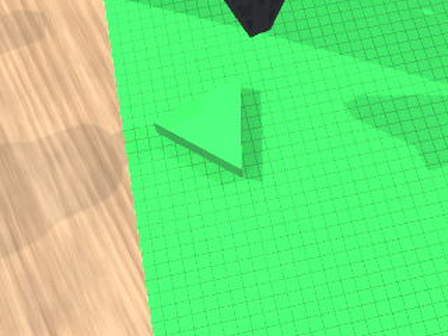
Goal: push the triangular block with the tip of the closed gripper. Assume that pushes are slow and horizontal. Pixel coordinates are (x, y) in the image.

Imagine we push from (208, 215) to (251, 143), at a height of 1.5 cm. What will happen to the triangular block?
It slides, and turns counterclockwise by about 35° (seen from above).
